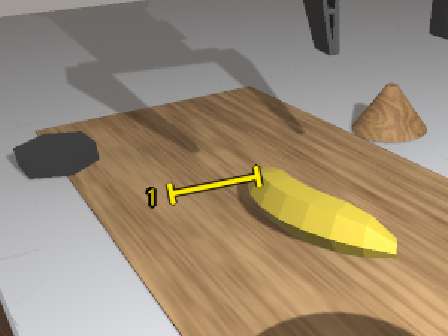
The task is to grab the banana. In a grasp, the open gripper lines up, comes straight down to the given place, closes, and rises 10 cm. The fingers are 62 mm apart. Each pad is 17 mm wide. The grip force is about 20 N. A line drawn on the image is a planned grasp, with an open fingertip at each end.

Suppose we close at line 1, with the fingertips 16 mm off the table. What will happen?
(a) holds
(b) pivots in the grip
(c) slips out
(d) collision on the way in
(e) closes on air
d
